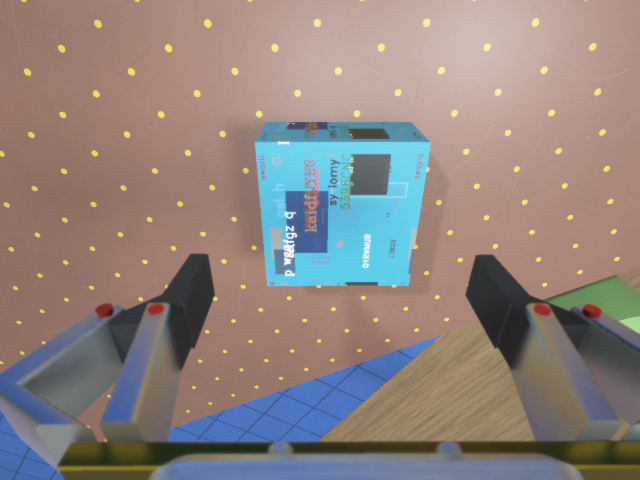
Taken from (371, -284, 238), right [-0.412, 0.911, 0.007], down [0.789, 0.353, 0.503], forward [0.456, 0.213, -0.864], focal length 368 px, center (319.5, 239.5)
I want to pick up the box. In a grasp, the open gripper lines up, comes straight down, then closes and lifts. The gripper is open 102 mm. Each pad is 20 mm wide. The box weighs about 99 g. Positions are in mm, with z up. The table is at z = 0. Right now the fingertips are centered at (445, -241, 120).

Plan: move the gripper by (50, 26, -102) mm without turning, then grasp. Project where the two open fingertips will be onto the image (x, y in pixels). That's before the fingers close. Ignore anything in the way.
(263, 255) and (407, 256)

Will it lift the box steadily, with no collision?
Yes

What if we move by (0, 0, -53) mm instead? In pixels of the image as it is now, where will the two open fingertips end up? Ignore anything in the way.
(237, 215) and (433, 215)

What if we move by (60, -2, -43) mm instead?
(198, 308) and (377, 309)

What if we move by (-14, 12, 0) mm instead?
(251, 258) and (516, 259)

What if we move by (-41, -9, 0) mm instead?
(221, 175) and (521, 177)
